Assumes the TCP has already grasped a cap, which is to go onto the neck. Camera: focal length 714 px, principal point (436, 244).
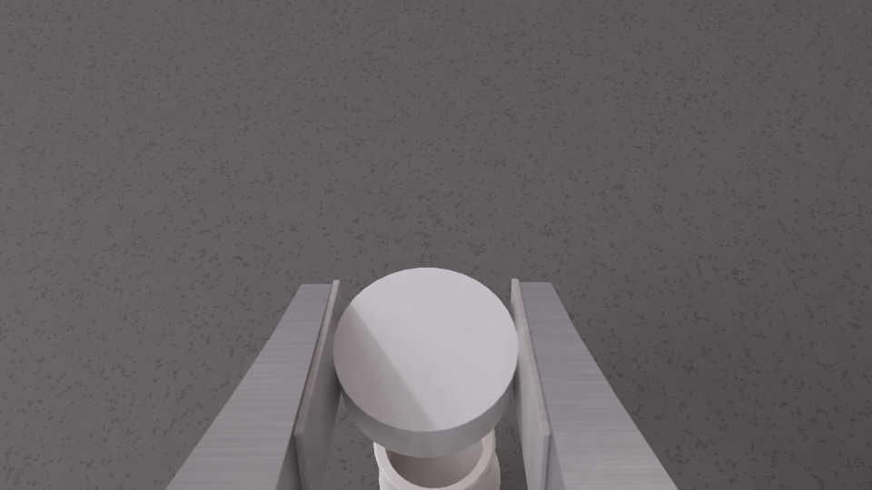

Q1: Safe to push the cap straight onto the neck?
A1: No. Swing the cap's rear end 2 deg to the left, pivoting on its bottom. Shift the cap 2 mm nearer to the camera. Then guide it straight on.
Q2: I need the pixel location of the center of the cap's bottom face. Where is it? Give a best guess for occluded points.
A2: (426, 374)
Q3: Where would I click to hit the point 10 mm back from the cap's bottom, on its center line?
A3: (425, 347)
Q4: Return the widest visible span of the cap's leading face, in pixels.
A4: 171 px
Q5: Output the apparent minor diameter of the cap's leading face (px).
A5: 155 px
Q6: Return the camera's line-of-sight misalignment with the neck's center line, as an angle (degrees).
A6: 20 deg
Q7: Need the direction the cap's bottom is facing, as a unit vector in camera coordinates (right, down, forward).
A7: [0.01, 0.60, 0.80]
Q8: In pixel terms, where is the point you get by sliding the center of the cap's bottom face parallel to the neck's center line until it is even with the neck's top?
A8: (434, 426)
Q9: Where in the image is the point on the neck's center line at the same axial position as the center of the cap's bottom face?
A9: (426, 386)
